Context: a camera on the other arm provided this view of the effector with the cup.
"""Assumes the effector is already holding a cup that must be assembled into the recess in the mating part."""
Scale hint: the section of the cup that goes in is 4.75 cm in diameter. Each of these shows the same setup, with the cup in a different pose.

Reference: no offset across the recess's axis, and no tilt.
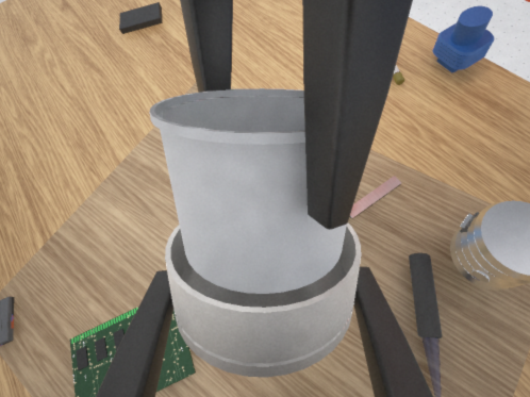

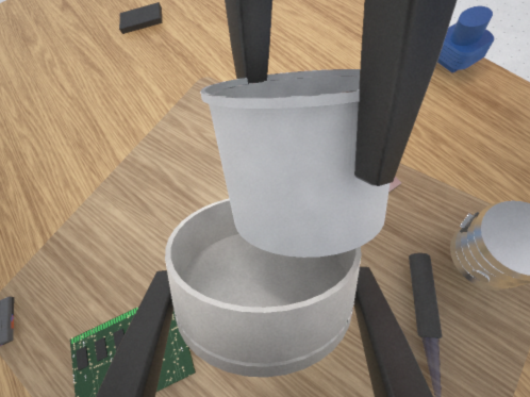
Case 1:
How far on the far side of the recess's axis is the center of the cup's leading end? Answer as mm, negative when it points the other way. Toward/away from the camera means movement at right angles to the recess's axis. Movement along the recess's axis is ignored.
7.8

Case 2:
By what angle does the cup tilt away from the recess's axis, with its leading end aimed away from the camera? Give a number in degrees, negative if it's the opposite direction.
0

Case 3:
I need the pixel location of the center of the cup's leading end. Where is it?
(307, 210)

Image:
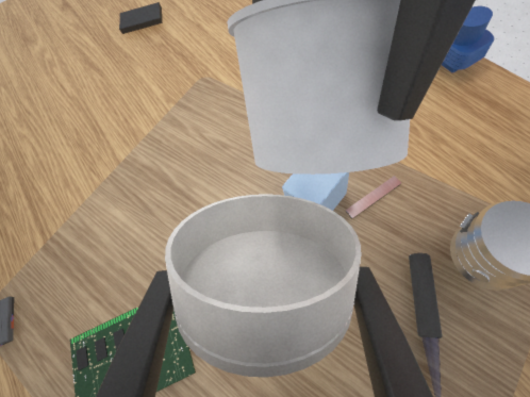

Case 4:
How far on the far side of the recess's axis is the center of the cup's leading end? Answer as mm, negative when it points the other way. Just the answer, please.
16.3

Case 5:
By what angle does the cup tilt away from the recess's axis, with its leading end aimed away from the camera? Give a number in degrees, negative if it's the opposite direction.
-8

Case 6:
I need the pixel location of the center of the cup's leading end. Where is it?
(328, 154)

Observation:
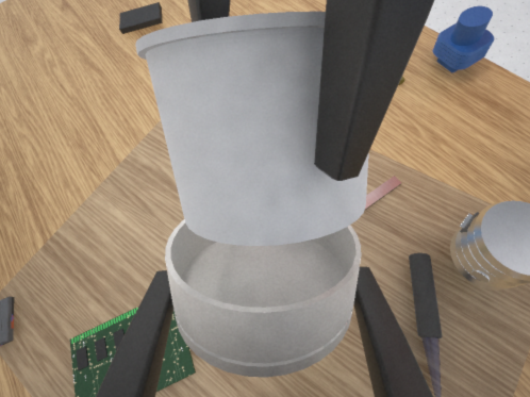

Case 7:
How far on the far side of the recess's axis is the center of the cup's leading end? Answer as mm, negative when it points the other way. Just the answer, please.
-6.1

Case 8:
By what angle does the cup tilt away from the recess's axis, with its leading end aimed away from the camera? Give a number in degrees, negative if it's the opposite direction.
-8

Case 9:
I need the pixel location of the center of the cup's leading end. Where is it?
(274, 203)

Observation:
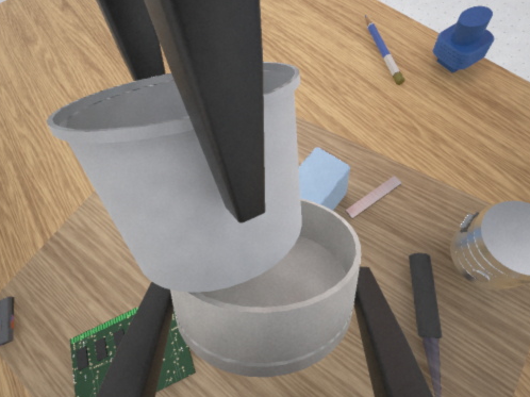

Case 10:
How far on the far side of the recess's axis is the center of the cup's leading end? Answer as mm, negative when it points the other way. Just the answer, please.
-1.5

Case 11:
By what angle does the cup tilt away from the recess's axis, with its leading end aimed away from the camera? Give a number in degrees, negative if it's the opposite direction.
4

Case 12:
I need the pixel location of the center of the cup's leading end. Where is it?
(221, 226)

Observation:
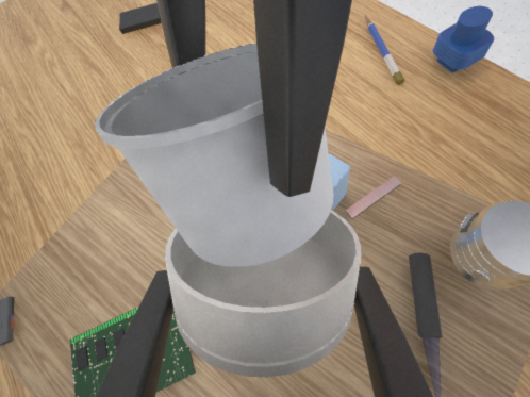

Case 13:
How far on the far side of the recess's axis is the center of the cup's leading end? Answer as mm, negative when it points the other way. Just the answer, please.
5.4

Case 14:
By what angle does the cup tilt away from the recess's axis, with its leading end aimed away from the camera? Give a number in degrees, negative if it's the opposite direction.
11

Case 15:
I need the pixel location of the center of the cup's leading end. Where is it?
(257, 204)

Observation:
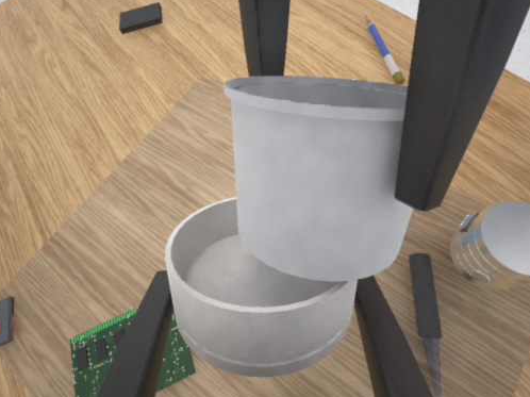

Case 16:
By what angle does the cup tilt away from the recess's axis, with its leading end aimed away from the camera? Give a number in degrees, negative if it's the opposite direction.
-1

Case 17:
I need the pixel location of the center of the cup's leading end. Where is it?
(317, 226)

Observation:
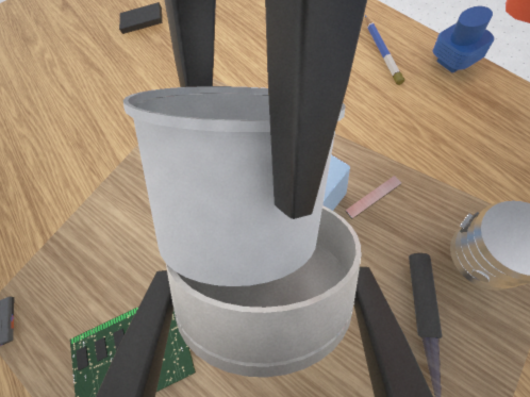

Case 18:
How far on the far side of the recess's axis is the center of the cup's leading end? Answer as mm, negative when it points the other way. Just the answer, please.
1.2

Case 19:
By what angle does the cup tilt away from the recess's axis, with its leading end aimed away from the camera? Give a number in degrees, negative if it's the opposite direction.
-2

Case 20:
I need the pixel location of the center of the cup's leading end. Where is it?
(239, 232)
